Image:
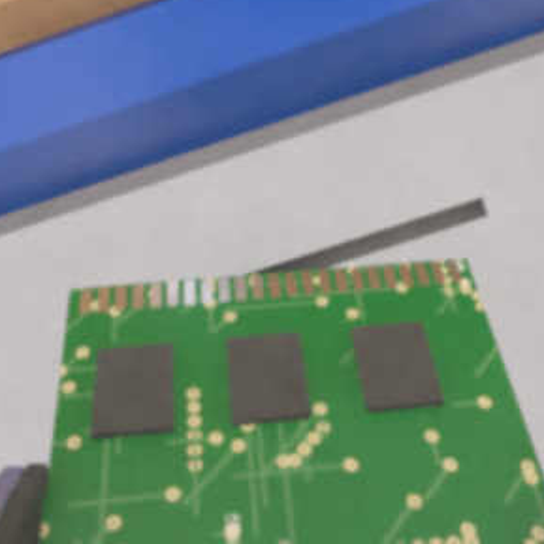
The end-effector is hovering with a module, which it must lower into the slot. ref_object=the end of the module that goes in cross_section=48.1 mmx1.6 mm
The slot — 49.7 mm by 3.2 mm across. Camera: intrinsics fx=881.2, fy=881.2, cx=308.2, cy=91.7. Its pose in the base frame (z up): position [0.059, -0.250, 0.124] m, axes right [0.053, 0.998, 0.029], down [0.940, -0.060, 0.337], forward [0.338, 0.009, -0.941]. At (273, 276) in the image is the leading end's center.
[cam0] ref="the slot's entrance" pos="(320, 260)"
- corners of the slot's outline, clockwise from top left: (155, 303), (482, 197), (488, 216), (164, 320)
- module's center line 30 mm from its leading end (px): (302, 516)
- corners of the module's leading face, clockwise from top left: (74, 287), (462, 256), (460, 265), (75, 296)
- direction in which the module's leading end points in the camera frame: [-0.12, -0.59, 0.80]
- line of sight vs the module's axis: 48.4°
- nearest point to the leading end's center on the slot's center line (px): (325, 333)
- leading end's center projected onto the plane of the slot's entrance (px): (274, 208)
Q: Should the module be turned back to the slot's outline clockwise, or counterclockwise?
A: counterclockwise
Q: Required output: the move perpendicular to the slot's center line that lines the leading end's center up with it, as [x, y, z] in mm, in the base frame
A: [8.7, 6.0, 0.0]
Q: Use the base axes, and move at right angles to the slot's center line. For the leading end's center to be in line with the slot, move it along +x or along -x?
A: +x
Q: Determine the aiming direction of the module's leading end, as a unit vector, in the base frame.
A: [-0.29, -0.08, -0.95]
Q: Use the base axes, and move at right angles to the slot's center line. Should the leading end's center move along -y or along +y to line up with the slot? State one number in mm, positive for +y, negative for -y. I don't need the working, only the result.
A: 6.0
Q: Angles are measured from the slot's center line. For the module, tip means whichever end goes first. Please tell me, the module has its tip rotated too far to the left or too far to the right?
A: Too far to the left.
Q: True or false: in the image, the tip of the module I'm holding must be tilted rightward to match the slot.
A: True
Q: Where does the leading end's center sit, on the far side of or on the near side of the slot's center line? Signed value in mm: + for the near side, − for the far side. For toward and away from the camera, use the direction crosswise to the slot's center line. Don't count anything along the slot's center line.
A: 8.6
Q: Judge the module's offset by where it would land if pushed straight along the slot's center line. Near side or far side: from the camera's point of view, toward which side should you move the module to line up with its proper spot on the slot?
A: Far side
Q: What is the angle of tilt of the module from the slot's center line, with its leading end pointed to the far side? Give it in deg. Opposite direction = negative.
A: -17.0
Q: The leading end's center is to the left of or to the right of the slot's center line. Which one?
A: left
